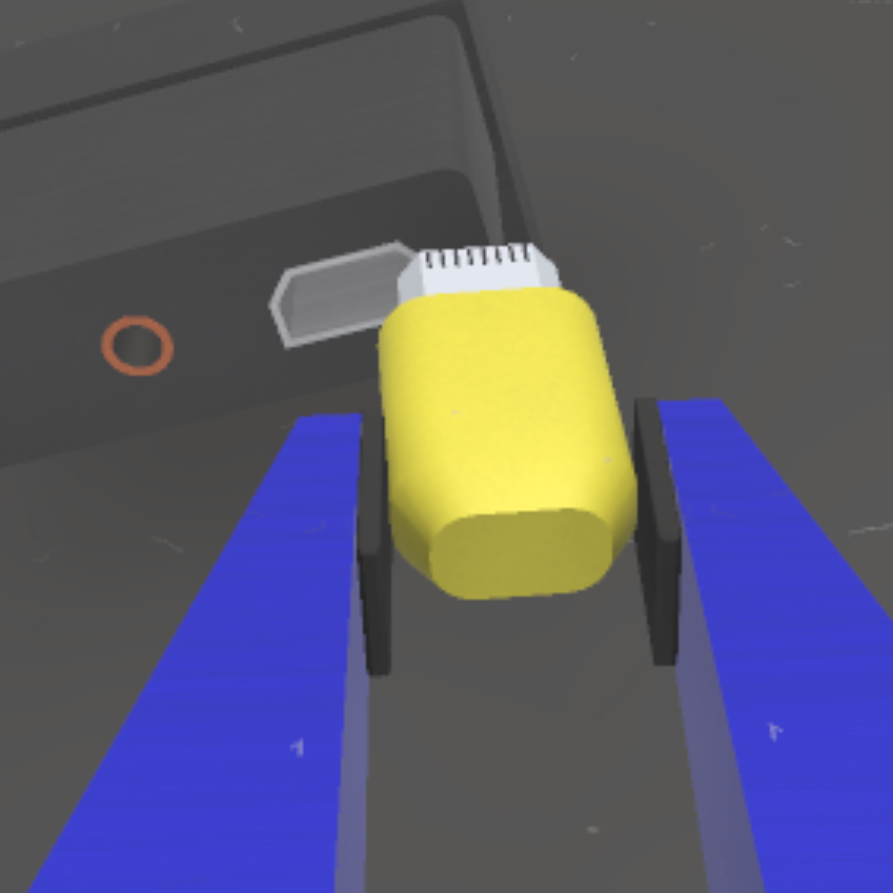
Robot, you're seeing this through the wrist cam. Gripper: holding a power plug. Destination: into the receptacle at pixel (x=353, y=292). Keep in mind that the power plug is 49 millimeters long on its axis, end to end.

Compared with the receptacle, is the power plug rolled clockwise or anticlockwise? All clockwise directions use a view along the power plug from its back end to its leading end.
clockwise
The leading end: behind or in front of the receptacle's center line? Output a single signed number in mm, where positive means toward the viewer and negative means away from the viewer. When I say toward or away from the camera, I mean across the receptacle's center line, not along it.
+5.1
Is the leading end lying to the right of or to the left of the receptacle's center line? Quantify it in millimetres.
right, 14.1 mm
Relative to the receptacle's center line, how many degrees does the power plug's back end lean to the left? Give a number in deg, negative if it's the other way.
-2
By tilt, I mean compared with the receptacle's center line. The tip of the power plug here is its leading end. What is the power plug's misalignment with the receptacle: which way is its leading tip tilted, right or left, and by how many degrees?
Left, 2 degrees
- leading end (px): x=476, y=277
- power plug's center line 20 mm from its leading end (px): x=492, y=376
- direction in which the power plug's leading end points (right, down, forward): [-0.05, -0.57, 0.82]
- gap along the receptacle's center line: 6.1 mm
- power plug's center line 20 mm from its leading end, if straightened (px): x=485, y=376
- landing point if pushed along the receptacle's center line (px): x=474, y=250
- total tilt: 2°
